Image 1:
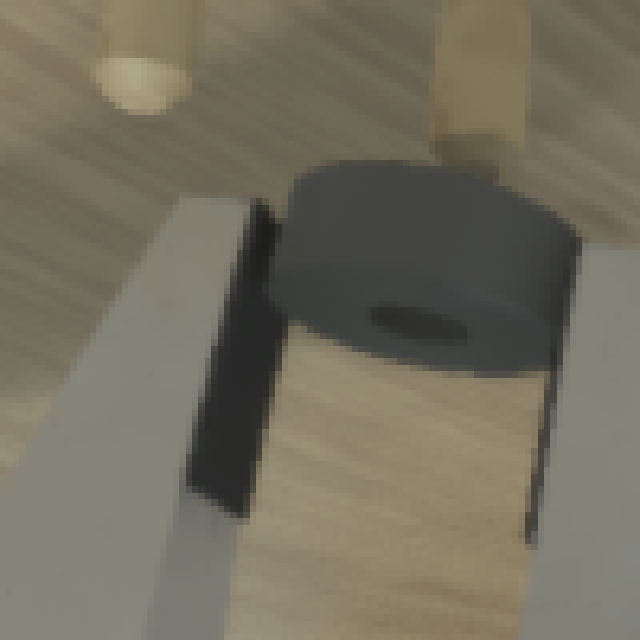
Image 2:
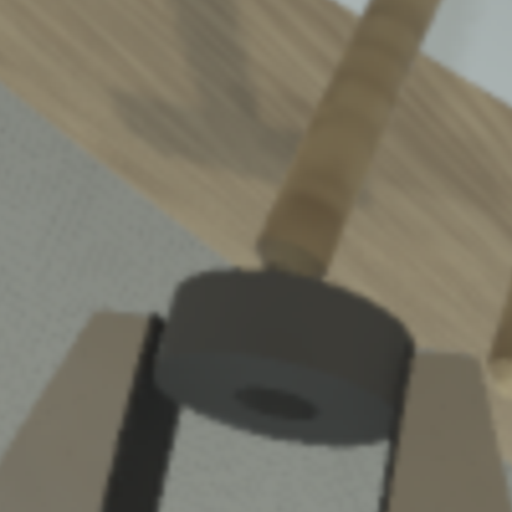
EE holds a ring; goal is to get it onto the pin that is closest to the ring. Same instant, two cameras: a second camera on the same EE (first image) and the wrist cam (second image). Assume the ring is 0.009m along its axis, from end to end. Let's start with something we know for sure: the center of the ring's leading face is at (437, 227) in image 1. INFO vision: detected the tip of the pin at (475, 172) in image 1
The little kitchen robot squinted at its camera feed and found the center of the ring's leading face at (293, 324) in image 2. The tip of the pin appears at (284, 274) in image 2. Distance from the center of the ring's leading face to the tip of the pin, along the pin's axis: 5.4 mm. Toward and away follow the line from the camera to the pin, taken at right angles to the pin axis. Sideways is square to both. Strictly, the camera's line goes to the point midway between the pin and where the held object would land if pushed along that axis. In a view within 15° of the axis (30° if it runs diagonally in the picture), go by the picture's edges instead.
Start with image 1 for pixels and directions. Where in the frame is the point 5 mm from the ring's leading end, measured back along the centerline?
(427, 279)

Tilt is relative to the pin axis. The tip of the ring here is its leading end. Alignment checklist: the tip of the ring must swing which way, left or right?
left

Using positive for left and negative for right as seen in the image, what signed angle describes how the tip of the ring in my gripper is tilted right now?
-8°

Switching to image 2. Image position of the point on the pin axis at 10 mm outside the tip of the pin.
(253, 353)

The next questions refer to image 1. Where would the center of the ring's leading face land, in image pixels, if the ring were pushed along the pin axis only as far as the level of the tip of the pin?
(441, 171)

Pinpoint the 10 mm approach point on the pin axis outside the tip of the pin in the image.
(469, 277)

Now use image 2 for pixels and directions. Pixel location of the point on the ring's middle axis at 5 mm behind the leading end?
(284, 366)

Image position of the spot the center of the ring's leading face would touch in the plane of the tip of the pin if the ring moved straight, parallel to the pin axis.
(310, 282)
